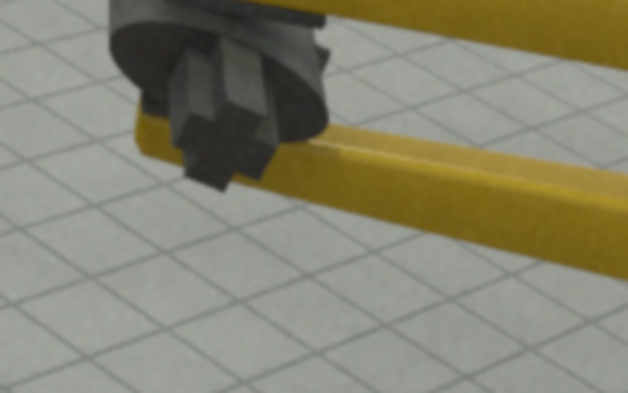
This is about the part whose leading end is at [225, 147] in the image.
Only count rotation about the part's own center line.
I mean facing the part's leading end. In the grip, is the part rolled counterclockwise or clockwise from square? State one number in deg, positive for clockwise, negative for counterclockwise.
14
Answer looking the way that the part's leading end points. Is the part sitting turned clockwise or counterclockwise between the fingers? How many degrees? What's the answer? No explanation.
Counterclockwise, 14 degrees
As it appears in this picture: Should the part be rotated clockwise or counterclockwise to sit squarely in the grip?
Counterclockwise
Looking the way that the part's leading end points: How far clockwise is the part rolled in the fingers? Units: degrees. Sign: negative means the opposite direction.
-14
